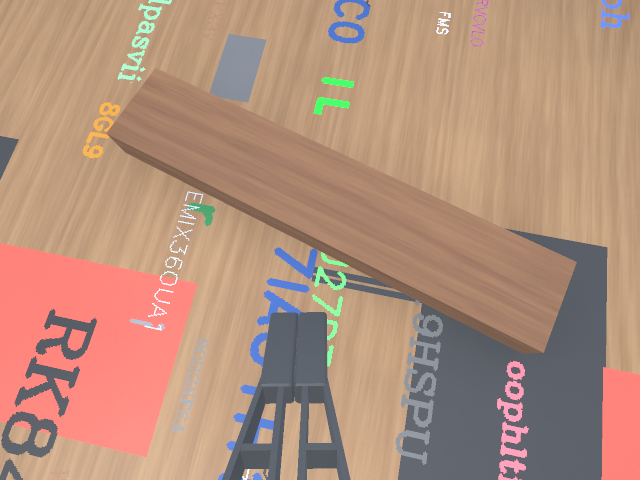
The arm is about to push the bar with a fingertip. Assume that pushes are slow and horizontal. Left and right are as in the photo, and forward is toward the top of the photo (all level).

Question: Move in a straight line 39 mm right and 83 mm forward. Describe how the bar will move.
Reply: It slides, and turns counterclockwise by about 40° (seen from above).
